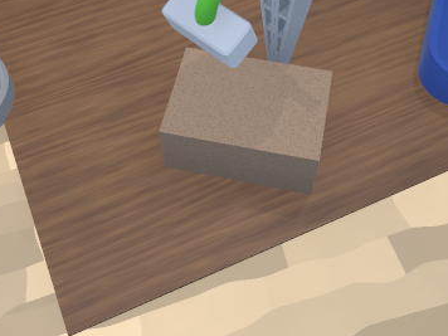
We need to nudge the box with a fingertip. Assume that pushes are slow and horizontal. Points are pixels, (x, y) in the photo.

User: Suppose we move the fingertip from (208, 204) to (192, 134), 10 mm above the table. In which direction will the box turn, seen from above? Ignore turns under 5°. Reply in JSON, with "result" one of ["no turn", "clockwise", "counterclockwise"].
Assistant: {"result": "clockwise"}

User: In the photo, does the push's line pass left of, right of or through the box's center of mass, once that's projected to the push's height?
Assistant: Left of it

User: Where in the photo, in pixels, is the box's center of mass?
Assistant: (247, 119)

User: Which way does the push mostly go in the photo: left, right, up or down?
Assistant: up
